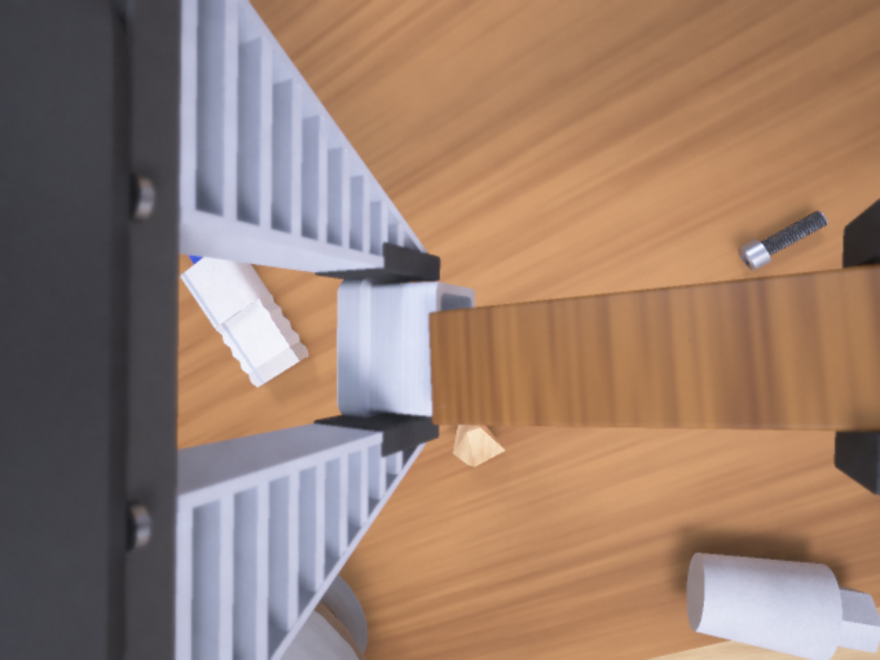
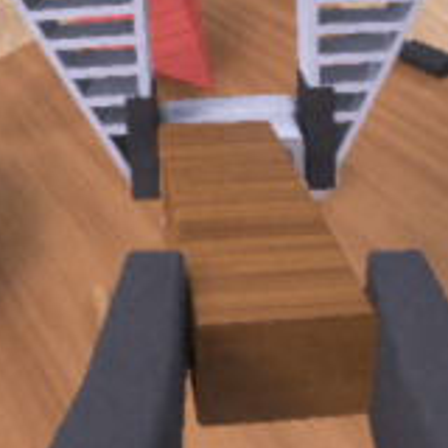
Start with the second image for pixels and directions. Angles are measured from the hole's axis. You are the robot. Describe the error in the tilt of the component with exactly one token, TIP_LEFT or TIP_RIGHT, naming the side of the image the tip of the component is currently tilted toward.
TIP_LEFT
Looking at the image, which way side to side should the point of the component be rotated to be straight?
Right
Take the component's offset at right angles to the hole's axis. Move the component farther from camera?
Yes
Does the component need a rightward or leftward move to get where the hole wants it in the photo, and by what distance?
Rightward, 3.2 mm
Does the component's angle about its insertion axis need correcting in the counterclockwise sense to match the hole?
Yes.
